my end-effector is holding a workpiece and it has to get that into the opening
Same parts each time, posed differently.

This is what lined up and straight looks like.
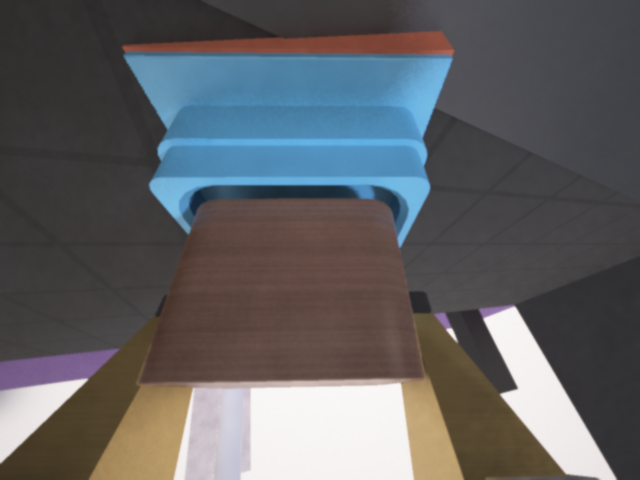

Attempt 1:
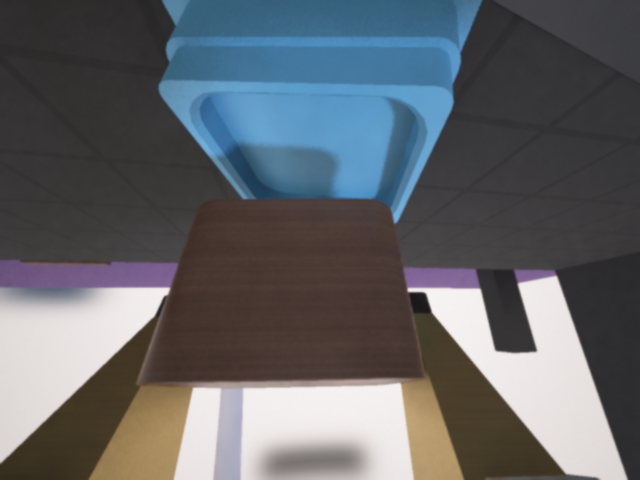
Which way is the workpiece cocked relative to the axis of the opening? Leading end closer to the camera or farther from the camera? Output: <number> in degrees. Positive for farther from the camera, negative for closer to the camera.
14

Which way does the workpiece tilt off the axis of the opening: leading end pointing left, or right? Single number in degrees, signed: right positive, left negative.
-6

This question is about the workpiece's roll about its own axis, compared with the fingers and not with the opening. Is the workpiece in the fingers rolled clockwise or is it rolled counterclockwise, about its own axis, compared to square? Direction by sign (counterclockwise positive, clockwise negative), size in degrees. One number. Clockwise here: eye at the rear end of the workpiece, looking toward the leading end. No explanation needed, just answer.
0

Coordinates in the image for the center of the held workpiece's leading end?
(301,251)

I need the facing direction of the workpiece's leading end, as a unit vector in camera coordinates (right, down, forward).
[-0.02, -0.85, 0.53]

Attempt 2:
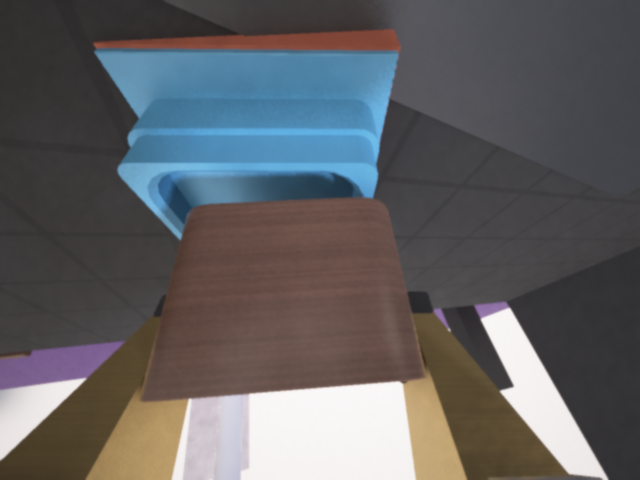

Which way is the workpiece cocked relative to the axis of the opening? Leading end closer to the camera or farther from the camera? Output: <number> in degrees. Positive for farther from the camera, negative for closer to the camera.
-3

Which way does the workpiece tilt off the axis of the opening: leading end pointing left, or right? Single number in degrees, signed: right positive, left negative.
-4

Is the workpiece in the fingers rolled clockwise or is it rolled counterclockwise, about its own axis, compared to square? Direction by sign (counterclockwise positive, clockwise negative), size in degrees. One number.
0

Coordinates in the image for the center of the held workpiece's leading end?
(297,250)

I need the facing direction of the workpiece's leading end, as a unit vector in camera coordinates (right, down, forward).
[-0.07, -0.88, 0.48]

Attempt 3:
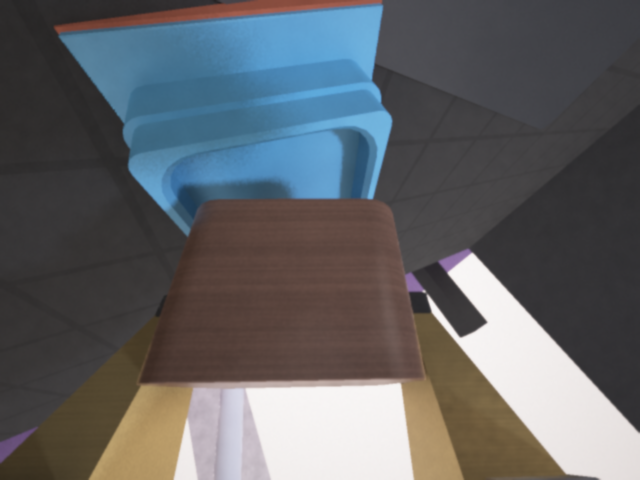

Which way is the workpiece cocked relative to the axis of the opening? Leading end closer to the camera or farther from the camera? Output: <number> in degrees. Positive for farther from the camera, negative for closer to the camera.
2

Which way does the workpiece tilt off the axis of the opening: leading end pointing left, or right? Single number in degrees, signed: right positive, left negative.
17

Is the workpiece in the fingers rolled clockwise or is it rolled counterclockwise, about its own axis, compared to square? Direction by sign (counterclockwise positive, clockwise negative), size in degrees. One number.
0

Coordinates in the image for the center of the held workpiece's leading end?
(301,251)

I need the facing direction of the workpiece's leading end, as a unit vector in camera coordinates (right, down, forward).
[-0.02, -0.85, 0.53]

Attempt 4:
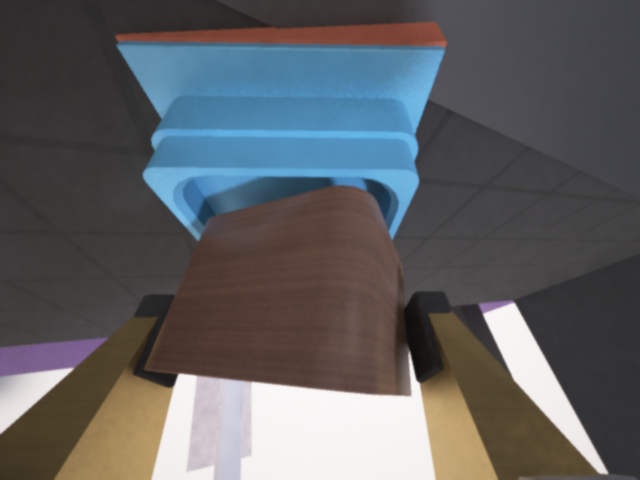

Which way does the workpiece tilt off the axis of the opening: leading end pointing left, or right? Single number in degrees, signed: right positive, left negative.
5

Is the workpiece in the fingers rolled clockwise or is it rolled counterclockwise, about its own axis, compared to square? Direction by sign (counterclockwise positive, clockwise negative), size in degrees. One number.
25

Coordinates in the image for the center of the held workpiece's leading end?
(313,251)

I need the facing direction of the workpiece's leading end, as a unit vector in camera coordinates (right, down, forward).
[0.09, -0.86, 0.51]

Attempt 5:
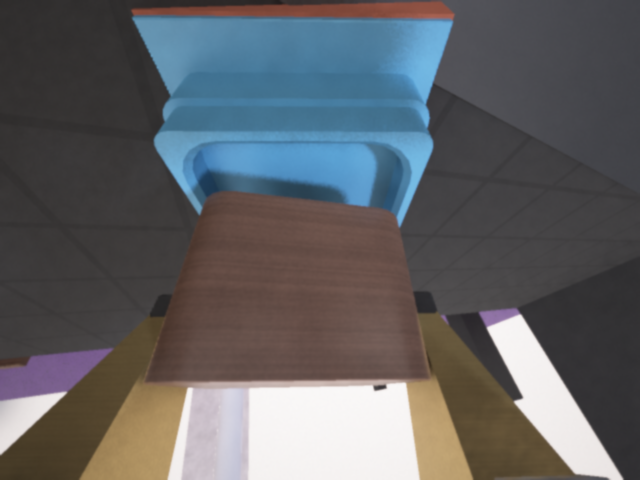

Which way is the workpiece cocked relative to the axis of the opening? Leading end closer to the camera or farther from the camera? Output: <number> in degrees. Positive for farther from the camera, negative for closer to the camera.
-2

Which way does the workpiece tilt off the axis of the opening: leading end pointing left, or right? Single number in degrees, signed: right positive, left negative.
0

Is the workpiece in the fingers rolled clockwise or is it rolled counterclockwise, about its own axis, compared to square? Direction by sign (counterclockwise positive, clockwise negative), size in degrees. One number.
-10

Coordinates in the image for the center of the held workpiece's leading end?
(300,251)

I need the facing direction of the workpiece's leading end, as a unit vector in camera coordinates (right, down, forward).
[-0.02, -0.85, 0.53]

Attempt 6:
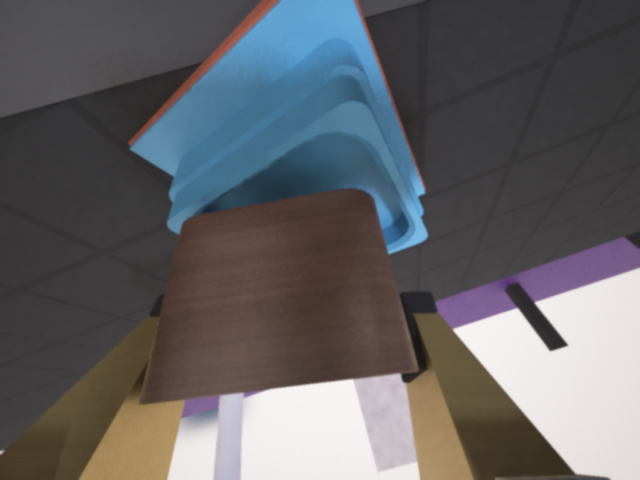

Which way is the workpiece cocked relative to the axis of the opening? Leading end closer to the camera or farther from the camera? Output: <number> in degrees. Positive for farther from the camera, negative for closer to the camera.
-3

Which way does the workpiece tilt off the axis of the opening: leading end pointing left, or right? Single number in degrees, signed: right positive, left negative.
0

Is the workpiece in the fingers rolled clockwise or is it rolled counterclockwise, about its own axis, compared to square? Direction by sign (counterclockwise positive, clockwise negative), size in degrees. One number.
9

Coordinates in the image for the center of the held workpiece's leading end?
(295,250)

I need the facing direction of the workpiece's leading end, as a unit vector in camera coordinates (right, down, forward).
[-0.11, -0.86, 0.49]

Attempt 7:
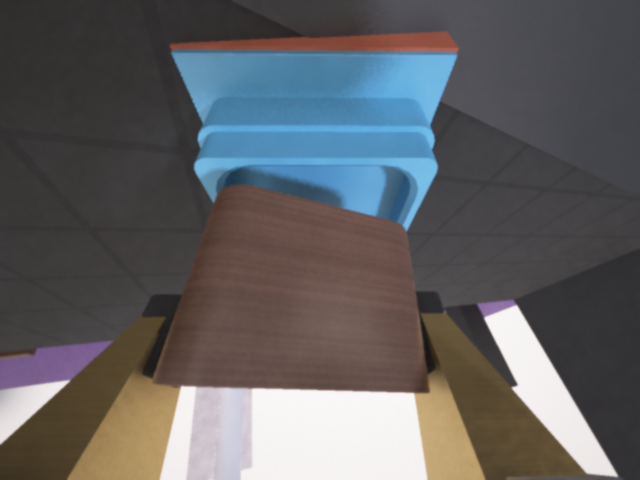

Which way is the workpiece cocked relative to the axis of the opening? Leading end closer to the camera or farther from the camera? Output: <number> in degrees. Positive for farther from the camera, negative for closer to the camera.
-3

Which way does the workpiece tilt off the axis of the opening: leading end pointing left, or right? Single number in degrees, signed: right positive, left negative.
3

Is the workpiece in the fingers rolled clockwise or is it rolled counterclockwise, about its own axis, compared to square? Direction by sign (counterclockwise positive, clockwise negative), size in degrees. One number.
-18

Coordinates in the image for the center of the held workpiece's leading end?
(303,250)

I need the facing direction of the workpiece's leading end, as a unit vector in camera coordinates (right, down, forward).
[0.04, -0.87, 0.49]
